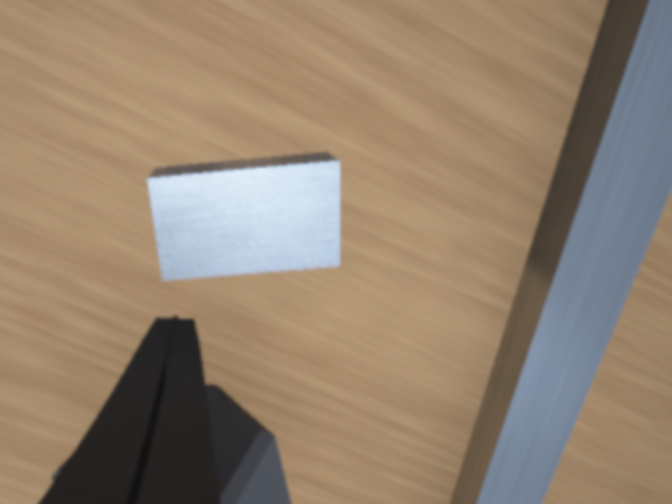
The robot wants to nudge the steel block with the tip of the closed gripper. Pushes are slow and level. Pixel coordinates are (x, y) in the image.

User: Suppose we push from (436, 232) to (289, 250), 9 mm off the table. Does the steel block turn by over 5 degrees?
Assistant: Yes.
